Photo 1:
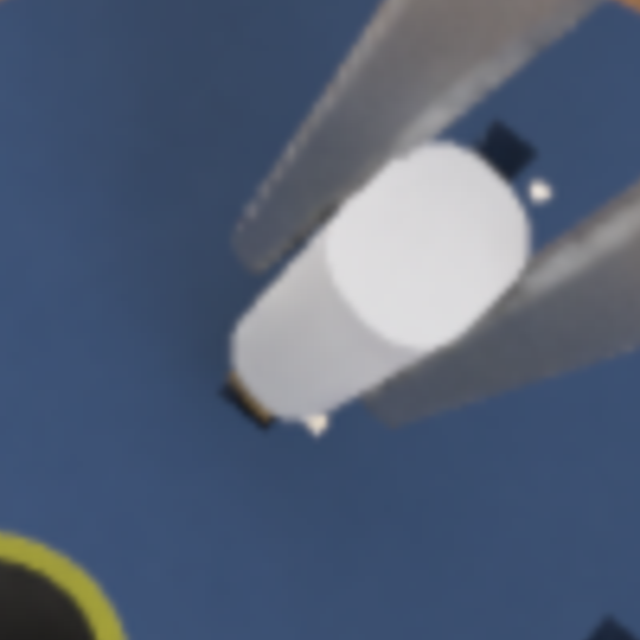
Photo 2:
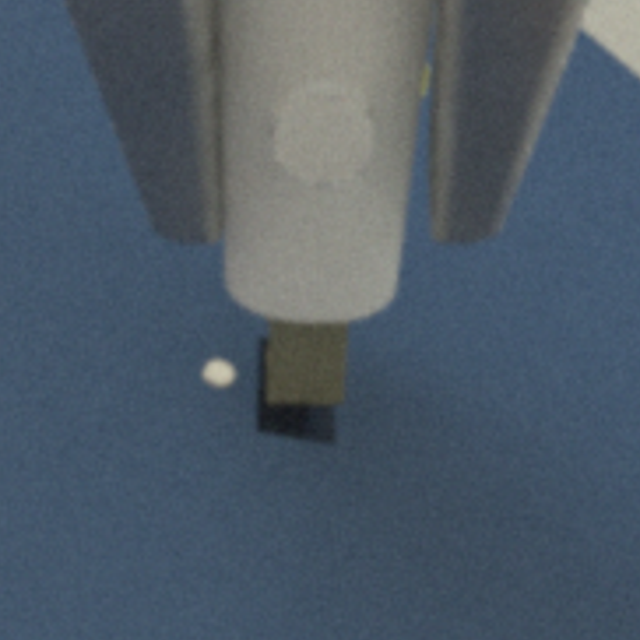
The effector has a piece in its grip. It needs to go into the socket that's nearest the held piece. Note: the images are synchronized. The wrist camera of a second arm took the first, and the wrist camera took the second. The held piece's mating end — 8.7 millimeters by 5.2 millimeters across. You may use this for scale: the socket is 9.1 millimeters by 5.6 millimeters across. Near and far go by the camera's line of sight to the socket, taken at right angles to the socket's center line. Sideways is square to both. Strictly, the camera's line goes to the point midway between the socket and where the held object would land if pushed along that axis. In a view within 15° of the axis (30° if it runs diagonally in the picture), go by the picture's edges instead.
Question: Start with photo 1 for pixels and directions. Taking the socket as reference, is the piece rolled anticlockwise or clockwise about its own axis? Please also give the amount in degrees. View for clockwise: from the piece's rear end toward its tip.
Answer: Clockwise, 2°

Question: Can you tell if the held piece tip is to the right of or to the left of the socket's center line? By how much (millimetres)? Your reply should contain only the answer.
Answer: Left, 0.1 mm

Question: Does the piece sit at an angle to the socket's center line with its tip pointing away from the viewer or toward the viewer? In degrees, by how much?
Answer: Away, 14°

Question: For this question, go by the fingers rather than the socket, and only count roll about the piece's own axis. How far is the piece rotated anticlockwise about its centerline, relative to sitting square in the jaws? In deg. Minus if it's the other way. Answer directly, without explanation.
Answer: 0
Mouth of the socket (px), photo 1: [269, 383]
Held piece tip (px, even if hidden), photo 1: [275, 370]
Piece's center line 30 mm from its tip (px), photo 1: [393, 273]
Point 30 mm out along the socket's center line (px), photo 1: [372, 197]
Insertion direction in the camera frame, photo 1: [-0.29, 0.61, 0.74]
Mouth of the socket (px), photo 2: [296, 389]
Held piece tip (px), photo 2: [304, 367]
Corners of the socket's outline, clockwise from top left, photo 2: [258, 335], [333, 349], [335, 445], [256, 432]
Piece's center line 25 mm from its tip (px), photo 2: [322, 44]
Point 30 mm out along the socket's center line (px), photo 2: [420, 62]
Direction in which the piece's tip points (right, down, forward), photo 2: [-0.05, 0.87, 0.50]
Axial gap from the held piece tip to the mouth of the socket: 2.3 mm
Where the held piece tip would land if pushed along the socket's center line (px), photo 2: [296, 388]
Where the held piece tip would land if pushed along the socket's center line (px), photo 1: [268, 383]

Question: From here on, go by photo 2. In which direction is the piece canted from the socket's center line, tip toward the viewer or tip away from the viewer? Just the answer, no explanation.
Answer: Toward

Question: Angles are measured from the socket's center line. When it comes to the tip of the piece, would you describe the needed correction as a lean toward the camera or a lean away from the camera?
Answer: Away
